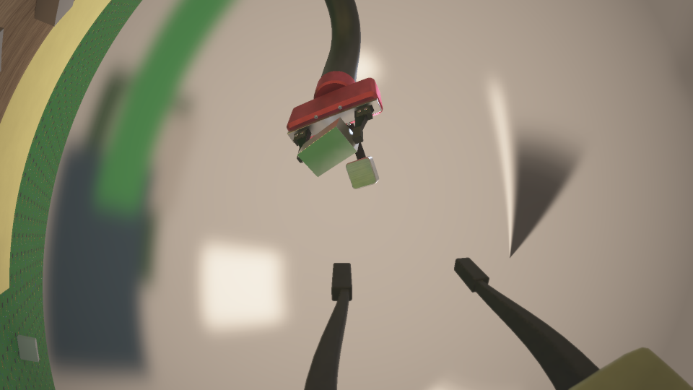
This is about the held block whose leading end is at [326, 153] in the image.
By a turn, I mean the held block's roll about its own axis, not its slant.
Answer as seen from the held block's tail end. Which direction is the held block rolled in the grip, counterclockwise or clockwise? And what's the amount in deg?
Clockwise, 15°

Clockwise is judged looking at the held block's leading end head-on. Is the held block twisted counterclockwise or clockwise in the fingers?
Counterclockwise

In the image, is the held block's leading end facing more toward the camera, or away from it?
Toward

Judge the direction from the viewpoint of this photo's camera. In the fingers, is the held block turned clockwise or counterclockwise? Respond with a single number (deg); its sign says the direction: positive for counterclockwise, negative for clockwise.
15
